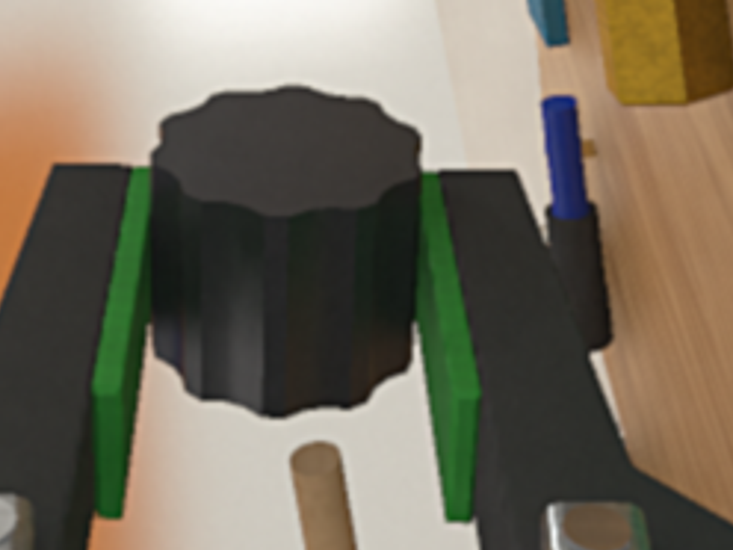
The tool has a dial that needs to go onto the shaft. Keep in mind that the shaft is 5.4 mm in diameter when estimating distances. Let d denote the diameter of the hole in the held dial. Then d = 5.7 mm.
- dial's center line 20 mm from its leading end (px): [287, 156]
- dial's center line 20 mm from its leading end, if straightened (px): [251, 156]
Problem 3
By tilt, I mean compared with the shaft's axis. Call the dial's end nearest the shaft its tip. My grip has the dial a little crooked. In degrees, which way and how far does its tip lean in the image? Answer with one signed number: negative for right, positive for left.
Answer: 10°
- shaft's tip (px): [315, 458]
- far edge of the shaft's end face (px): [312, 441]
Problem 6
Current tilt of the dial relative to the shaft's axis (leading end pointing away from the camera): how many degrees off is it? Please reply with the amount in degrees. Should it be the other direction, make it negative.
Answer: 2
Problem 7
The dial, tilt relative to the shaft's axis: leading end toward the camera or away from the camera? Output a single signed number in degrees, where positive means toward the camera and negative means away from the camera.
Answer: -2
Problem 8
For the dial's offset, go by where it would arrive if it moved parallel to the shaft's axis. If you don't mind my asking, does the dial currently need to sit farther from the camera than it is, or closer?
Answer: closer
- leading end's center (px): [283, 334]
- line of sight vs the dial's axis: 56°
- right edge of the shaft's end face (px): [341, 452]
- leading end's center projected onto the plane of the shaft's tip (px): [303, 442]
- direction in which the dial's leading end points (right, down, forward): [-0.02, 0.95, 0.30]
